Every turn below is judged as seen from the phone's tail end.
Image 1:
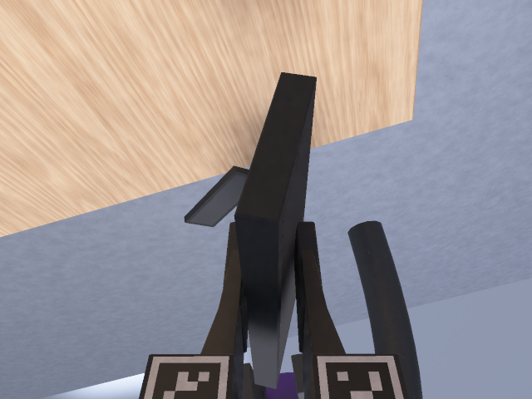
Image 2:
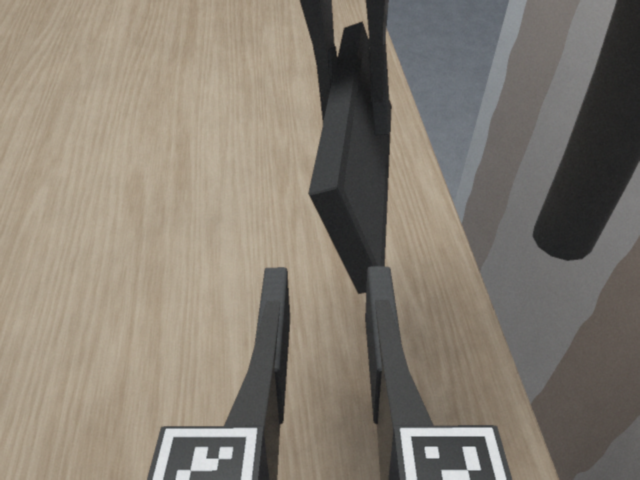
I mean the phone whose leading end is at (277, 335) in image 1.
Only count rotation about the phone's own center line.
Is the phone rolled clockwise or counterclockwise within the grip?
Clockwise
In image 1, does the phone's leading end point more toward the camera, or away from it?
Away
